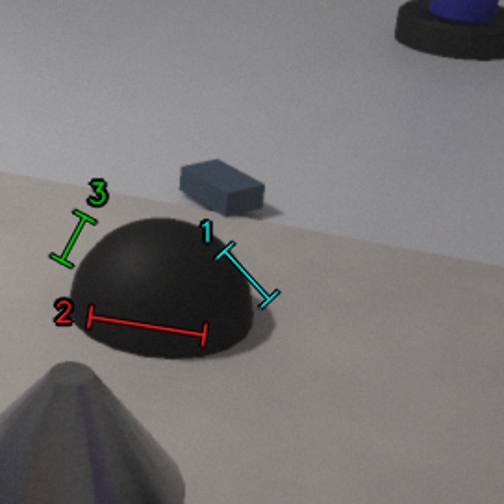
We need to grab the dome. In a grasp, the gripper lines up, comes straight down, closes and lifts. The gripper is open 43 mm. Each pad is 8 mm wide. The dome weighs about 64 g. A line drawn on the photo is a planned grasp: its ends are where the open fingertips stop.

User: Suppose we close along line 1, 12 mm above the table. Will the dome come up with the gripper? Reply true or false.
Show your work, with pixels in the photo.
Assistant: Open fingertips: [224, 251] and [269, 299]
Way in: clear.
The fingers overlap it by 5 mm from their tips.
They only catch its edge, so the first finger pushes it aside.
Answer: false
